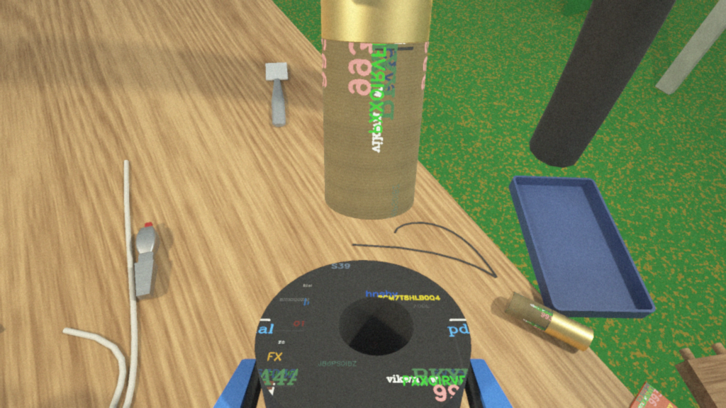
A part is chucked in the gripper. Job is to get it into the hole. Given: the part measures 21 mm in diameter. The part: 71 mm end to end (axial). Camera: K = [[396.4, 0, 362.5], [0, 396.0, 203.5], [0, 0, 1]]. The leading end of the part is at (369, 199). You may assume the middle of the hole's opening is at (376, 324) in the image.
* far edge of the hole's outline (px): (376, 297)
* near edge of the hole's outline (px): (375, 355)
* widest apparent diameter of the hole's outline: 75 px
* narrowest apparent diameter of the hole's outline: 58 px
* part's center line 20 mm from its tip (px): (372, 115)
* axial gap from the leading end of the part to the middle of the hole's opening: 40.6 mm
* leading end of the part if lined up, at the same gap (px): (378, 202)
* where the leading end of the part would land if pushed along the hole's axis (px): (368, 319)
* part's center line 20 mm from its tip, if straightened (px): (369, 117)

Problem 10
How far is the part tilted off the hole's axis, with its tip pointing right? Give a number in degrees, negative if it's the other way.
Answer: -1.3

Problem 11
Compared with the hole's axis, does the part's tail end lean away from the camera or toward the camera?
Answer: away

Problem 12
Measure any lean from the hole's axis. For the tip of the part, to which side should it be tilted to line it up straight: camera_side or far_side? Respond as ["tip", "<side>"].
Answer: ["tip", "far_side"]

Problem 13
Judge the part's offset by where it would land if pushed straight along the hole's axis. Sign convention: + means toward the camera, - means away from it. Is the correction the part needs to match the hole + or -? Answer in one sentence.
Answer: The correction is +.

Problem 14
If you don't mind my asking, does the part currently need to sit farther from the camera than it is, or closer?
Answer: closer
